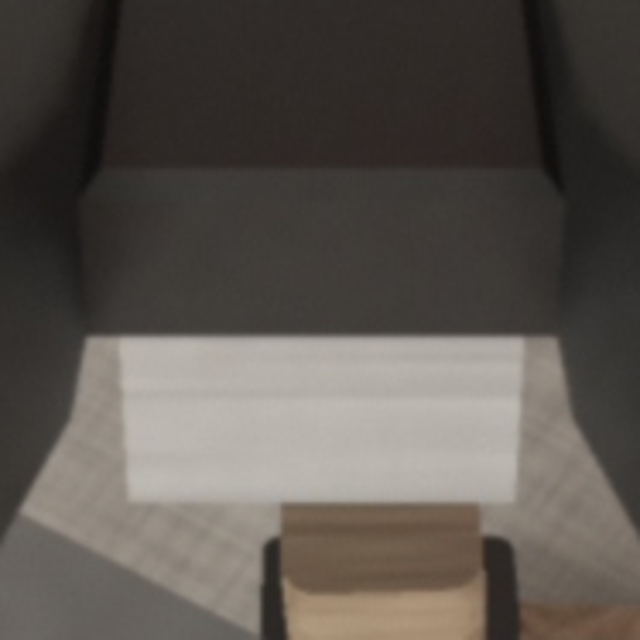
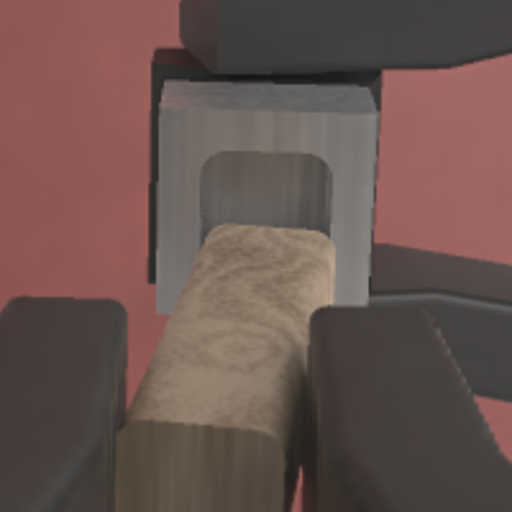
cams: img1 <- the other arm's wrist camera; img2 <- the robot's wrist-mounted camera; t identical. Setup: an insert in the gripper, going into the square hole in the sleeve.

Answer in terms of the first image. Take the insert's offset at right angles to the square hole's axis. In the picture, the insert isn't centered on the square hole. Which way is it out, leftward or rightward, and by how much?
Rightward, 3.6 mm
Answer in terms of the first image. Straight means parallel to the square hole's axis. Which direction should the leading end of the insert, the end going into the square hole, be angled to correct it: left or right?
right
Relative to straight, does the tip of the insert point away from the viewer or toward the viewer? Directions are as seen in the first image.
toward
